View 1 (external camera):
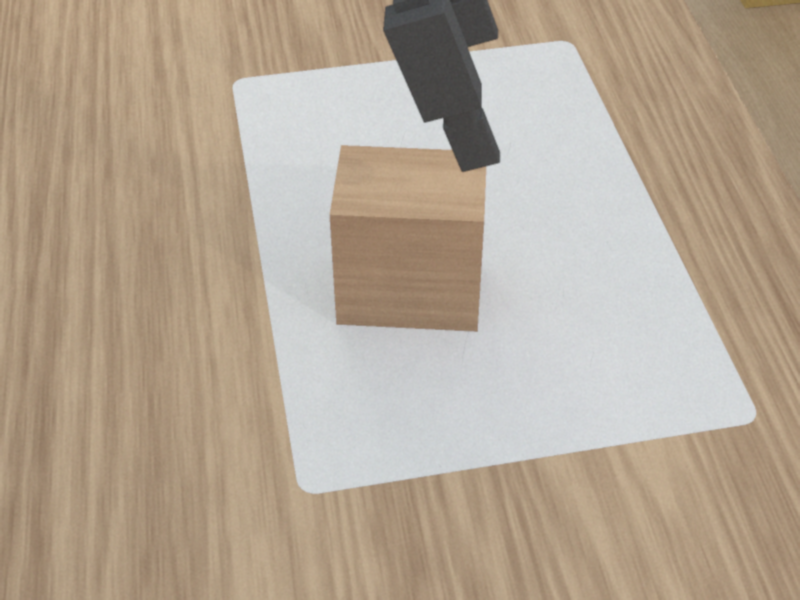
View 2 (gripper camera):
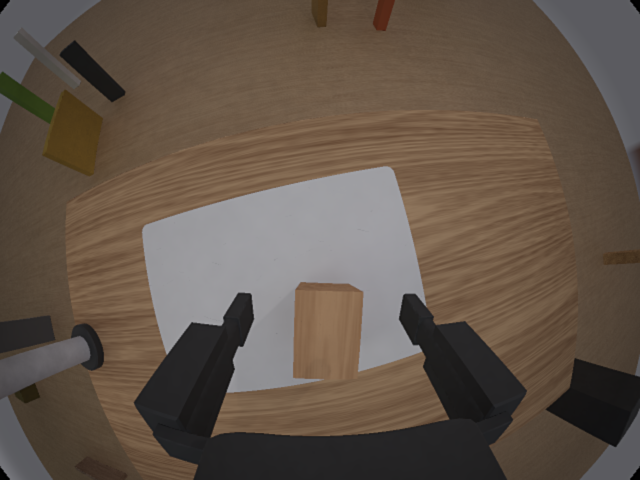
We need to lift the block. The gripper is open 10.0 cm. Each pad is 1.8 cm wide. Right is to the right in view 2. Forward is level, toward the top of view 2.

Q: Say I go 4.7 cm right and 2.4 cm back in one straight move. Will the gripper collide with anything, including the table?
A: No.
